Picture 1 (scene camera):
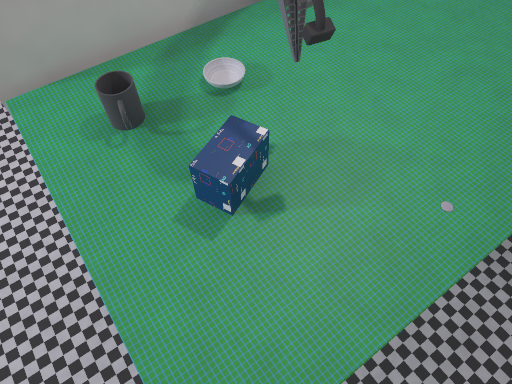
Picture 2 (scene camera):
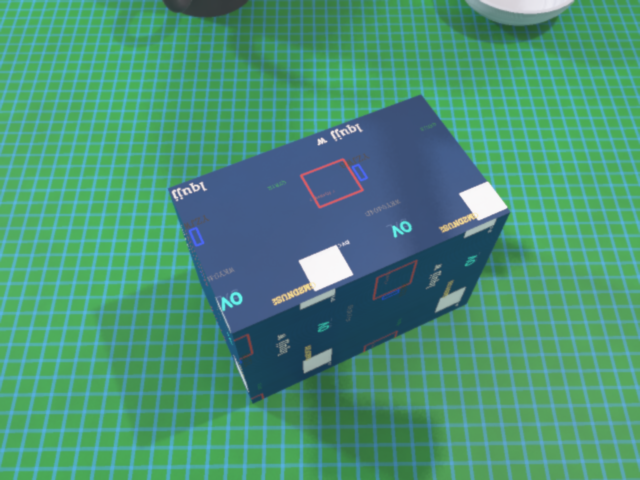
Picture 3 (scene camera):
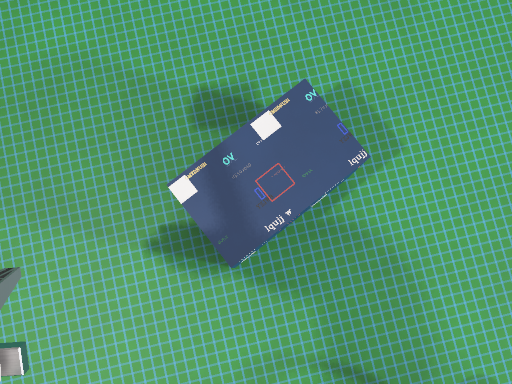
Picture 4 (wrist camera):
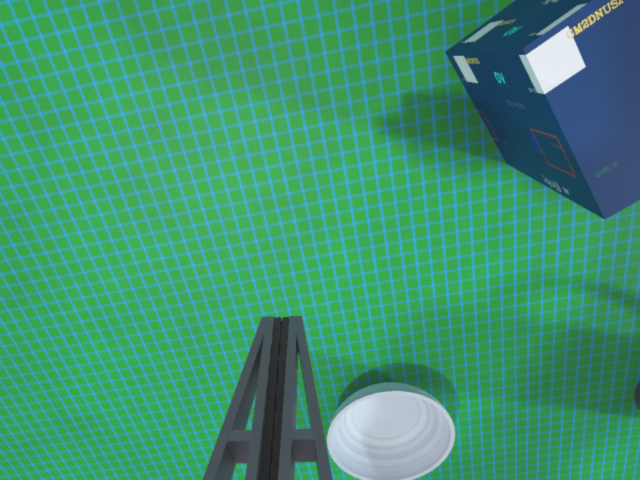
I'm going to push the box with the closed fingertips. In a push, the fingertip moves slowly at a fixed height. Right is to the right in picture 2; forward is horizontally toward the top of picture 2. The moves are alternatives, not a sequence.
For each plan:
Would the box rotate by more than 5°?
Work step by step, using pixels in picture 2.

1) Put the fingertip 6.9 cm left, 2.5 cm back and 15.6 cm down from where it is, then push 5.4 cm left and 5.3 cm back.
Center of mass: (334, 253)
Path: (501, 259) to (413, 348)
Looking along the push, its line passes 5.7 cm left of the center of mass.
Pushing on the left turns it clockwise.
Answer: Yes.

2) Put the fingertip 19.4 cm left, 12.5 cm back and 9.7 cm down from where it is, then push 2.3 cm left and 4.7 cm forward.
Center of mass: (334, 253)
Path: (266, 403) to (220, 298)
Looking along the push, its line passes 6.4 cm left of the center of mass.
Pushing on the left turns it clockwise.
Answer: Yes.
